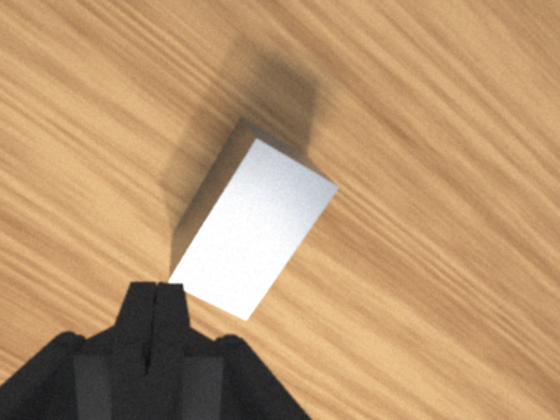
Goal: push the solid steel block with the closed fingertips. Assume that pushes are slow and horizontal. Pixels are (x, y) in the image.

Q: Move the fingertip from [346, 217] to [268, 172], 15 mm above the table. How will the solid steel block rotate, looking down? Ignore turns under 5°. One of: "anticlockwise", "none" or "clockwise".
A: anticlockwise
